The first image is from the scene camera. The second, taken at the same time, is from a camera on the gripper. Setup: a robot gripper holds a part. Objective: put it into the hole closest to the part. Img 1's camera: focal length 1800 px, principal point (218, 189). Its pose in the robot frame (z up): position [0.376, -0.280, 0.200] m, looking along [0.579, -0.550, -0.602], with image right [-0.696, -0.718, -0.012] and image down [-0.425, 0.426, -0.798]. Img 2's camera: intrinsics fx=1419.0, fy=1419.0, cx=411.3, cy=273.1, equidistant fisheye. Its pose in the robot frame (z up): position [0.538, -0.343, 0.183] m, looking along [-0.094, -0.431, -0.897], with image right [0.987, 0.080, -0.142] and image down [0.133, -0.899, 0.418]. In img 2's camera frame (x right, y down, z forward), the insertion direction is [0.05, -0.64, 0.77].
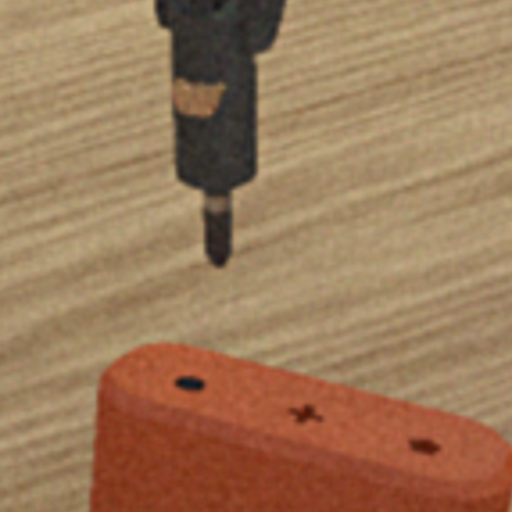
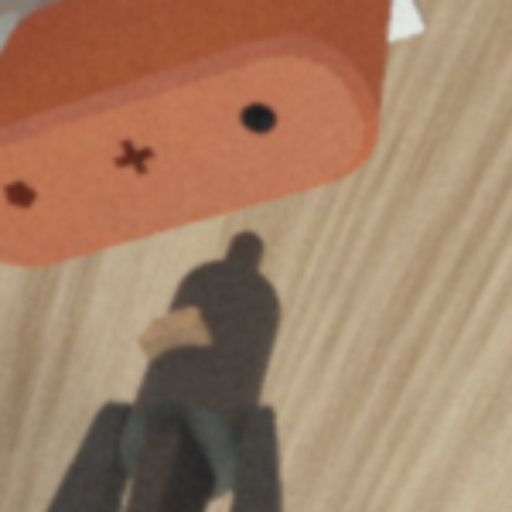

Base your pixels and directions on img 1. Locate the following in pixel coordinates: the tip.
(219, 265)

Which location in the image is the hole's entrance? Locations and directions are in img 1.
(190, 384)

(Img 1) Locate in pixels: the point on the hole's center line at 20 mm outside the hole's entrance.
(203, 244)

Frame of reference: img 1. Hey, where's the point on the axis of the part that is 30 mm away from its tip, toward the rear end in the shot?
(213, 56)

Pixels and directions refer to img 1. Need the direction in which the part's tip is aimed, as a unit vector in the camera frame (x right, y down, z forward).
[0.02, 0.87, 0.50]

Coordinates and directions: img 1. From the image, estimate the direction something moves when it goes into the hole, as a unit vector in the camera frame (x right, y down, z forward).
[-0.09, 0.92, 0.38]

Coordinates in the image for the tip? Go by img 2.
(249, 237)

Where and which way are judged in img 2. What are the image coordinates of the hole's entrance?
(258, 118)

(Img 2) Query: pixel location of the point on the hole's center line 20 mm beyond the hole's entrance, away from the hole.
(232, 229)

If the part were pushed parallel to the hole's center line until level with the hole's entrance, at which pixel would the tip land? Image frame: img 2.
(268, 151)

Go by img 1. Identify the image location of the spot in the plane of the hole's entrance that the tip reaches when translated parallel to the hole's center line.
(208, 371)

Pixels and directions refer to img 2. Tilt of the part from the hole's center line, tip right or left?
Right

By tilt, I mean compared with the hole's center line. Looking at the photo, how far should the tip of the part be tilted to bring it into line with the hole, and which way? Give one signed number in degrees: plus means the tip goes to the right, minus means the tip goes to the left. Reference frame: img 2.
-3°

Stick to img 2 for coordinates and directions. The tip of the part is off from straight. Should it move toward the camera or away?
toward

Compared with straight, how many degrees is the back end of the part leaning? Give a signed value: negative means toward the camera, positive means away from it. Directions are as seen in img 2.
-10°

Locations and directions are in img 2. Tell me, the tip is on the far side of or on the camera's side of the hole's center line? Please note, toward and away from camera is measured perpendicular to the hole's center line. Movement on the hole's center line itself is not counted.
Far side

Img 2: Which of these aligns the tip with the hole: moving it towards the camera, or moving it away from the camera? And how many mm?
Towards, 4.2 mm

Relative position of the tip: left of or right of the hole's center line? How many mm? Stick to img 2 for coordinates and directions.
Right, 1.9 mm
